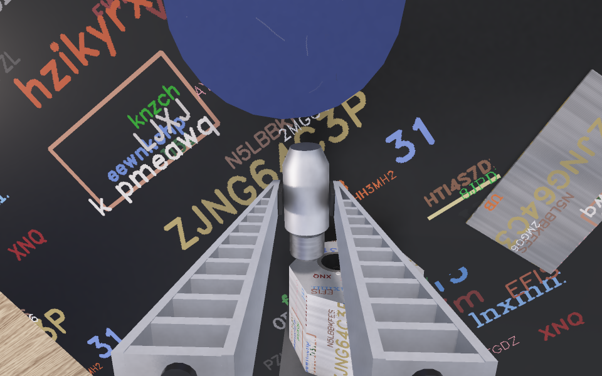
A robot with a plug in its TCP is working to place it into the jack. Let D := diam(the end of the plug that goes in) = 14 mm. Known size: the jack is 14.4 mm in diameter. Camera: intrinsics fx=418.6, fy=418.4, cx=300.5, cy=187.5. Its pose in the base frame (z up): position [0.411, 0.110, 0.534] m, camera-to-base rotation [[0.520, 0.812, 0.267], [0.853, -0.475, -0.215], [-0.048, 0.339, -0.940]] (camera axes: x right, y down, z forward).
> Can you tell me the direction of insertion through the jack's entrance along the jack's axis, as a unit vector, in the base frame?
[0.85, -0.53, 0.00]
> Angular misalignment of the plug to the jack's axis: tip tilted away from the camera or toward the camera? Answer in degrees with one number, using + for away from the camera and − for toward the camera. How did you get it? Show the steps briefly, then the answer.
If it were straight, the plug would be seen about 61° from end-on
It's seen about 59° from end-on
Its tail end leans 61 - 59 = 2° toward the camera, so its tip points away from the camera
Final answer: +2
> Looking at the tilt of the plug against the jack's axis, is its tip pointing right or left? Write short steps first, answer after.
Tip at [307, 255]
30 mm back along its center line: [306, 188]
If it were straight, that would be at [308, 187]
The difference has a component of 2.4 px left
At about 2.59 px/mm, that's 2.4 / 2.59 = 0.9 mm
Its tail end leans asin(0.9 / 30) = 2° that way, so its tip points right
Final answer: Right
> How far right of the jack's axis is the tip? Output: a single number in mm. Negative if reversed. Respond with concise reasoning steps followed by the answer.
Tip at [307, 255], jack at [337, 261]
Gap along the axis ≈ 8.4 mm
Pushed straight in, it lands at [307, 273]
Its miss has a component of 30.0 px left
Scale that way ≈ 2.33 px/mm
Offset = 30.0 / 2.33 = 12.9 mm
Final answer: -12.9
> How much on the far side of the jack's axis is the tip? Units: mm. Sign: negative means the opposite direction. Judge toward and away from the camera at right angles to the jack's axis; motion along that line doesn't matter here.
-10.8
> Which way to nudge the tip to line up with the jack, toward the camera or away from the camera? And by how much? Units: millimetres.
Away, 10.8 mm
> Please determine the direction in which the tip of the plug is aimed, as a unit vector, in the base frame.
[0.86, -0.50, -0.03]
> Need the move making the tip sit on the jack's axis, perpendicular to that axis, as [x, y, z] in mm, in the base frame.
[6.9, 11.1, -10.6]
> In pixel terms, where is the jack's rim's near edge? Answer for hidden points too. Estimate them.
[337, 270]
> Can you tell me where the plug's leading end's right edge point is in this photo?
[319, 255]
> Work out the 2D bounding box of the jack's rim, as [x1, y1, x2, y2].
[321, 253, 353, 270]
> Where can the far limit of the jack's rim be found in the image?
[337, 253]
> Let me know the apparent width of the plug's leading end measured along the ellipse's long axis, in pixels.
24 px
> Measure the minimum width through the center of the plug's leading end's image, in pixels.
12 px
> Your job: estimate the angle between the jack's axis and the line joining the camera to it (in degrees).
60 degrees
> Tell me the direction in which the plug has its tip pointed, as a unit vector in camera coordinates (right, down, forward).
[0.02, 0.93, 0.37]
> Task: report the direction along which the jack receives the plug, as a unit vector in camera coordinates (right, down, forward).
[-0.01, 0.94, 0.34]
